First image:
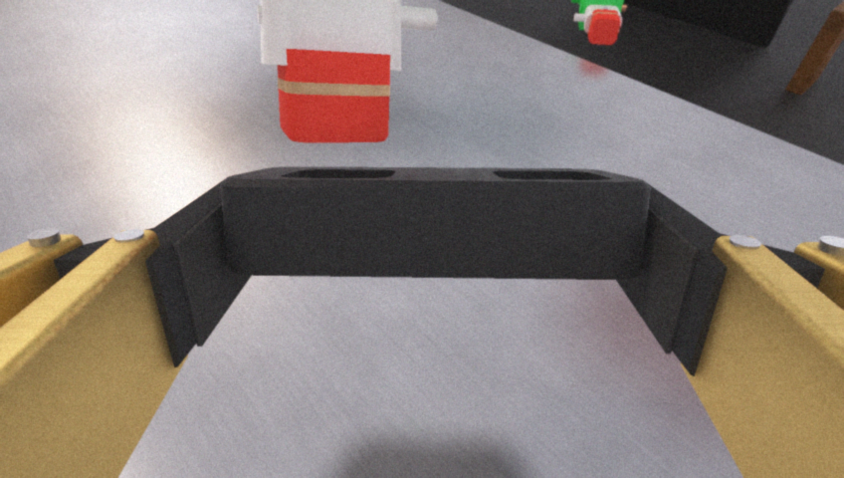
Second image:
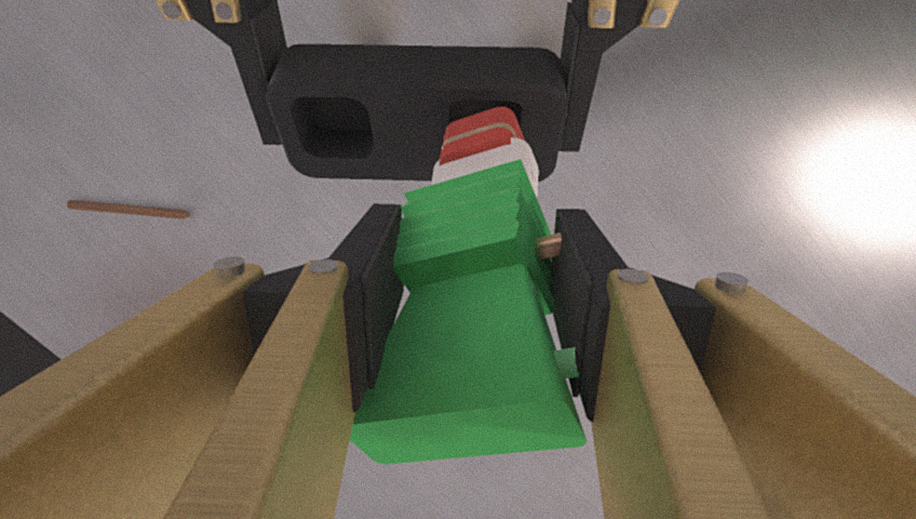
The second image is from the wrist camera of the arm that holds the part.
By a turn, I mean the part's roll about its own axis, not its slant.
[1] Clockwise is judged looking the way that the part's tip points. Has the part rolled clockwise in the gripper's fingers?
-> No

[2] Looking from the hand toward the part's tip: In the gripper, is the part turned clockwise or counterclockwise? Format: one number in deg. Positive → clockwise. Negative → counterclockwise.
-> -23

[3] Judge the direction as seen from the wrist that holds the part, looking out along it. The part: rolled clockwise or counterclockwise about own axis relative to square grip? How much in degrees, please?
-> Counterclockwise, 23°

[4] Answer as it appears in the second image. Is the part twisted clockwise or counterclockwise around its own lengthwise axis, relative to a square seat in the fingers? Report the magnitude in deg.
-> Counterclockwise, 23°
